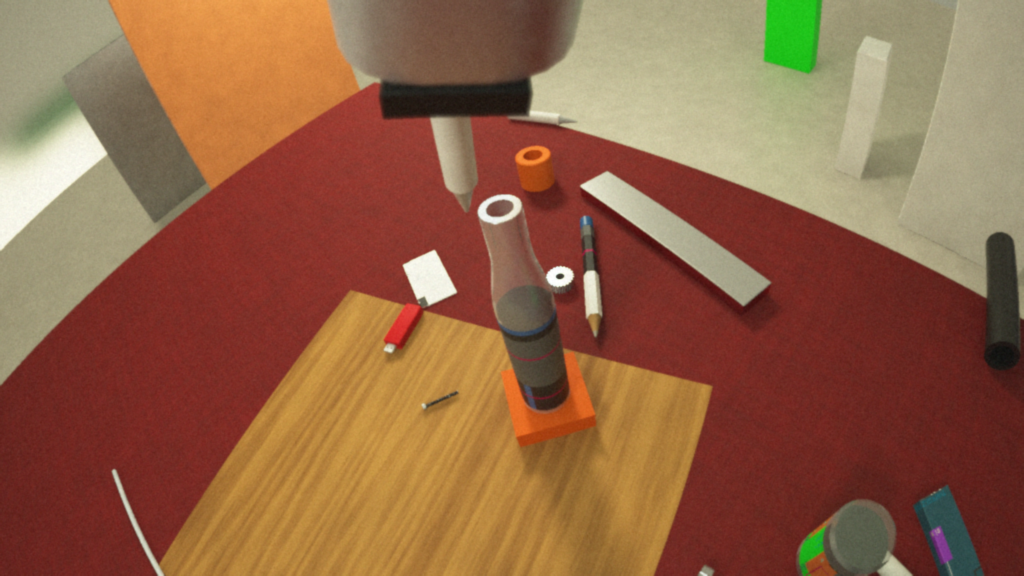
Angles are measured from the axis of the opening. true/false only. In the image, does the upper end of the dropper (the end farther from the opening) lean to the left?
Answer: false

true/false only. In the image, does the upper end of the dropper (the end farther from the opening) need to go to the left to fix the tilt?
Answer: true

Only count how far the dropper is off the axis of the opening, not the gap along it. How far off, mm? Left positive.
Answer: 13 mm

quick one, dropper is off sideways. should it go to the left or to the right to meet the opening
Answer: to the right

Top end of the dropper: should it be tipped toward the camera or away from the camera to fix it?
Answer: away

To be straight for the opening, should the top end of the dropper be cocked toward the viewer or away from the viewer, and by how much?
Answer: Away from the viewer, 21.9°

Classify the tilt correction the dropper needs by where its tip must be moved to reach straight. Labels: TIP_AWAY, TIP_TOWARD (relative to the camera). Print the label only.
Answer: TIP_TOWARD
